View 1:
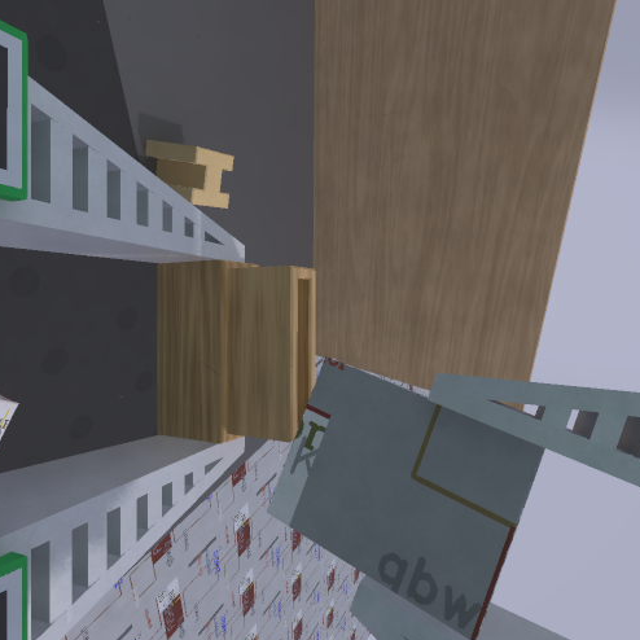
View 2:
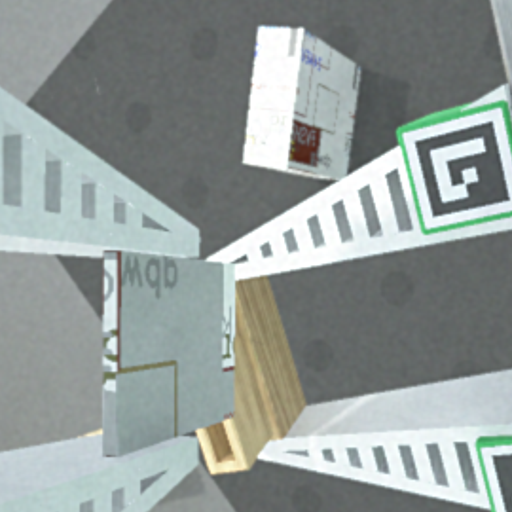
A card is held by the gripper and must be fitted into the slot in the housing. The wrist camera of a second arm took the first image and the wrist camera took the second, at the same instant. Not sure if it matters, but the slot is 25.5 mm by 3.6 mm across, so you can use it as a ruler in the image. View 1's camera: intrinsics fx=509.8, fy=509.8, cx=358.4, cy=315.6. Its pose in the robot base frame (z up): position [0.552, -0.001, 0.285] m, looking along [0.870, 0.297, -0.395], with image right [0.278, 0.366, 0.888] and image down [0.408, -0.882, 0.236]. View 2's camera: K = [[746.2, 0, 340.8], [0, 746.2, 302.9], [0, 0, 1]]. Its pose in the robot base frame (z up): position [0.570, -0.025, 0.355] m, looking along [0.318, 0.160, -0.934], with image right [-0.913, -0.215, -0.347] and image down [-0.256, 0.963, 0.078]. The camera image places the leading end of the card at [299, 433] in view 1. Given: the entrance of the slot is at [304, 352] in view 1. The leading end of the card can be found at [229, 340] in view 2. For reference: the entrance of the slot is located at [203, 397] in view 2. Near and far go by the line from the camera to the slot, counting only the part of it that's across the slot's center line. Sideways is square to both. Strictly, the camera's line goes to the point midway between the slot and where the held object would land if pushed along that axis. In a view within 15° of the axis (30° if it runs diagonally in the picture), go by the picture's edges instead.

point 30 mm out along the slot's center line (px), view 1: [477, 359]
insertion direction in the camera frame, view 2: [0.24, -0.30, 0.92]
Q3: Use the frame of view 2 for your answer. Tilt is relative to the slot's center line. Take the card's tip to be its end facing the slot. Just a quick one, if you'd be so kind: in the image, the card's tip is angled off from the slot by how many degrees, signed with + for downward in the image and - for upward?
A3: +14°
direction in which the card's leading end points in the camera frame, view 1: [-0.84, -0.30, 0.46]
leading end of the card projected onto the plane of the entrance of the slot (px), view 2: [244, 326]
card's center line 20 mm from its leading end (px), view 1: [420, 495]
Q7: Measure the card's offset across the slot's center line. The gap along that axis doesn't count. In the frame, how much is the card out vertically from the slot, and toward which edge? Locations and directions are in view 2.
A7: 3.9 mm, toward the top edge
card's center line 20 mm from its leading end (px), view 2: [163, 347]
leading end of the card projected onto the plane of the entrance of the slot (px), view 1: [263, 428]
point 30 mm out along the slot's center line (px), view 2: [113, 488]
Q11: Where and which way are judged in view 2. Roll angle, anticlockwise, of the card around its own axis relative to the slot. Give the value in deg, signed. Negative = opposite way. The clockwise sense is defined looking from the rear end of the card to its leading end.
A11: -12
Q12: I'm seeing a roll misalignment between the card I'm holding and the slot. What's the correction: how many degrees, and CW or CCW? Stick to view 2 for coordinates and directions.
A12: 12° CCW
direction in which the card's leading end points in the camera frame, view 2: [0.29, 0.00, 0.96]
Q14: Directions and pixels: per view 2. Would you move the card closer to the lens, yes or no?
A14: No
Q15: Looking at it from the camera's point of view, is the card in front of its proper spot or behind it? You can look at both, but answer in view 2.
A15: front
